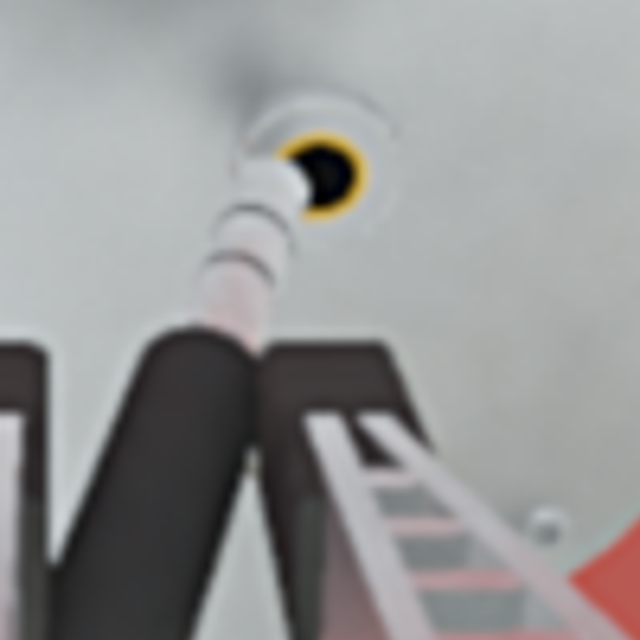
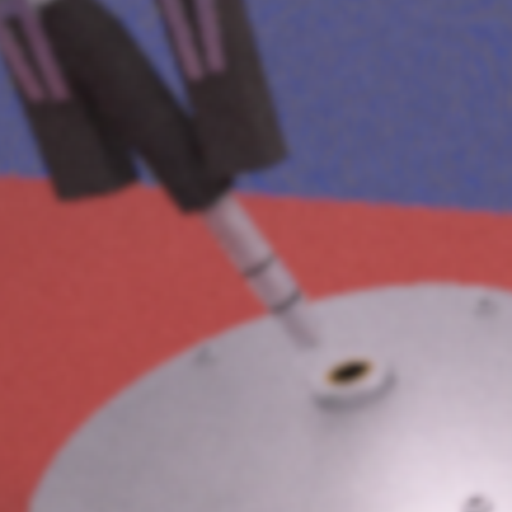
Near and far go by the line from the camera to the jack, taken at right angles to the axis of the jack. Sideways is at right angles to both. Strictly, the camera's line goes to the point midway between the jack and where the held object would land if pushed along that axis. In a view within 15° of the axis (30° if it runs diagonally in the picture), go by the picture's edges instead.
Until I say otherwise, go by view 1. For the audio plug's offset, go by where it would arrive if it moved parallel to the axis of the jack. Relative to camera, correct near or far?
Far
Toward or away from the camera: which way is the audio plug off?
Toward the camera
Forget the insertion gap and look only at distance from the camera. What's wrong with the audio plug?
Too close to the camera.
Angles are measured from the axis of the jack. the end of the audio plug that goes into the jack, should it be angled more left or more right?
left
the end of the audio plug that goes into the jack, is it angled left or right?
right
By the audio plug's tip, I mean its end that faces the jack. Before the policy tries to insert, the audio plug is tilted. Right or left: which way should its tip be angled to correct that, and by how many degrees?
Left, 14 degrees
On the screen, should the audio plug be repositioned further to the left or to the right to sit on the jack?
It should be repositioned further to the right.
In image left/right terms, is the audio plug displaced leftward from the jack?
Yes
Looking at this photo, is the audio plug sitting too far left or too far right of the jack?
It's sitting too far left.
